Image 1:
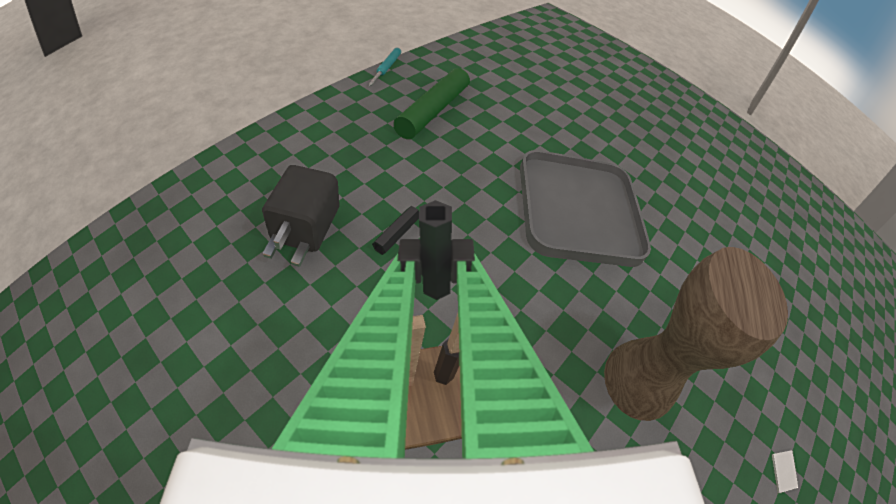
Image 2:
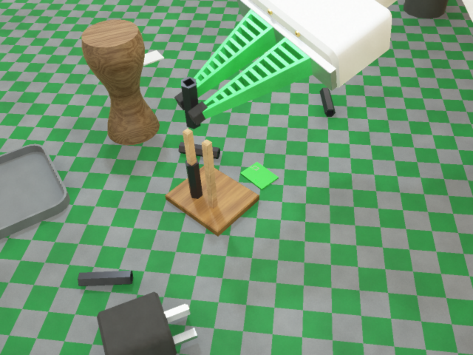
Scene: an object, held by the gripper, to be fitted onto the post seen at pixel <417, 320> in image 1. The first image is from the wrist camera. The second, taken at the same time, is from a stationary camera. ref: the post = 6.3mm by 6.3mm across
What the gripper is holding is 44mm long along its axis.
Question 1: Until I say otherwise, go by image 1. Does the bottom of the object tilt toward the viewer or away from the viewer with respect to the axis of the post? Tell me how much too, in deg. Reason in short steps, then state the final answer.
Bottom at [436, 287]
30 mm back along its center line: [436, 240]
If it were straight, that would be at [447, 244]
The difference has a component of 2.5 px away from the viewer
At about 2.2 px/mm, that's 2.5 / 2.2 = 1.1 mm
Its tail end leans asin(1.1 / 30) = 2° that way, so its bottom points toward the viewer
=> toward, 2°
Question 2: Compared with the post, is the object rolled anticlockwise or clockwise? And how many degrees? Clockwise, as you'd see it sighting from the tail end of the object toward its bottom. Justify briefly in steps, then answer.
Across its bottom, its midline runs from [423, 287] to [450, 287]
Matched to the post, that would run from [423, 290] to [449, 285]
So it's rolled about 14° clockwise
=> clockwise, 14°
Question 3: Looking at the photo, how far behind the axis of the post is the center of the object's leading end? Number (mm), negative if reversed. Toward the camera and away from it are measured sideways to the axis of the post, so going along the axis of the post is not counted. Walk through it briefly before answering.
Image 1: bottom at [436, 287], post at [417, 320]
Image 2: bottom at [193, 123], post at [206, 141]
Let g be the gap along the axis, d the offset away from image 1's camera, and s the offset to the right in image 1
s ≈ 5.3 mm
In image 1 it looks 14.8 mm out along the axis: 0.46 g + 0.89 d - 0.03 s = 14.8
In image 2 it looks 15.5 mm out along the axis: 0.76 g - 0.21 d + 0.61 s = 15.5
Solving: g = 18.2 mm, d = 7.4 mm
=> 7.4
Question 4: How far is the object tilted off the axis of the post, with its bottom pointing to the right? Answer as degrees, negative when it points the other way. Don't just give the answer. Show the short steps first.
Bottom at [436, 287]
30 mm back along its center line: [436, 240]
If it were straight, that would be at [447, 244]
The difference has a component of 11.6 px to the left
At about 2.79 px/mm, that's 11.6 / 2.79 = 4.2 mm
Its tail end leans asin(4.2 / 30) = 8° that way, so its bottom points to the right
=> 8
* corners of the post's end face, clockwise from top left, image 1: [410, 316], [422, 314], [424, 325], [412, 327]
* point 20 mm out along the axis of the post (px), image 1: [421, 298]
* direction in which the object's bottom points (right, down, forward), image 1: [0.00, 0.64, 0.77]
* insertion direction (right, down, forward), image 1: [-0.13, 0.58, 0.80]
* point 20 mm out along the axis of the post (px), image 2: [204, 122]
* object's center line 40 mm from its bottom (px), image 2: [189, 86]
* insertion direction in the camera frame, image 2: [0.04, 0.70, 0.71]
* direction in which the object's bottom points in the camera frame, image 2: [0.01, 0.59, 0.80]
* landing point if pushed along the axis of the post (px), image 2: [195, 140]
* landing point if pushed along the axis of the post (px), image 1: [432, 308]
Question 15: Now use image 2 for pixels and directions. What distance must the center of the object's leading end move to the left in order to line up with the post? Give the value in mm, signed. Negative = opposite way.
-8.7
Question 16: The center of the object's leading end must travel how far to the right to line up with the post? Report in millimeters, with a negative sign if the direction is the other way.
8.7
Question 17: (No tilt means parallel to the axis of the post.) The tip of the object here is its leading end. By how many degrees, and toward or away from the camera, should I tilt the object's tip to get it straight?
8 degrees, toward the camera.
